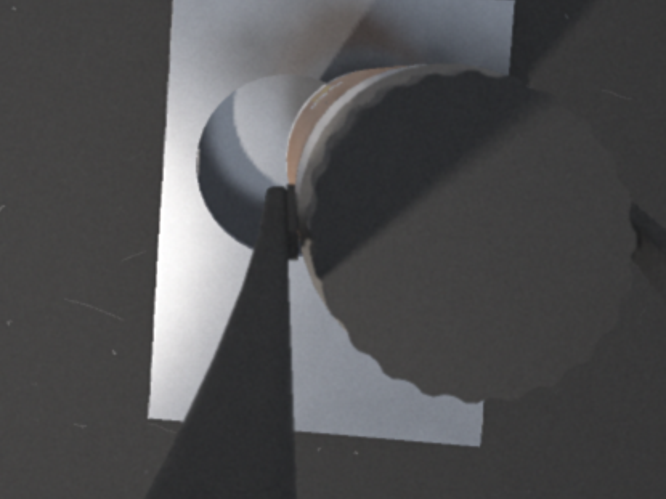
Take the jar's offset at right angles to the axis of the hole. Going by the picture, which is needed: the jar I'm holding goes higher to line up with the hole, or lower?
lower
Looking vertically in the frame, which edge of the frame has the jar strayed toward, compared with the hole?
The top edge
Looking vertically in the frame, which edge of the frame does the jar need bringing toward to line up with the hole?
The bottom edge
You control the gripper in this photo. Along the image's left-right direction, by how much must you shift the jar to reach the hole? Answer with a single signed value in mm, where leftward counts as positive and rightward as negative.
+24.7 mm
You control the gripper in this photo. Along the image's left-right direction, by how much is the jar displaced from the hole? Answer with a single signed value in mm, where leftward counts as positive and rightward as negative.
-24.7 mm
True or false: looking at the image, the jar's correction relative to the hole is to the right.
False
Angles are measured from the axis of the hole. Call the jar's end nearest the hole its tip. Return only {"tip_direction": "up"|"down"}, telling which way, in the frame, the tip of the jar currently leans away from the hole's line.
{"tip_direction": "down"}
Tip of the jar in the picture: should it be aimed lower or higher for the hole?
higher
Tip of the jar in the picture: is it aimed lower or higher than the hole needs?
lower
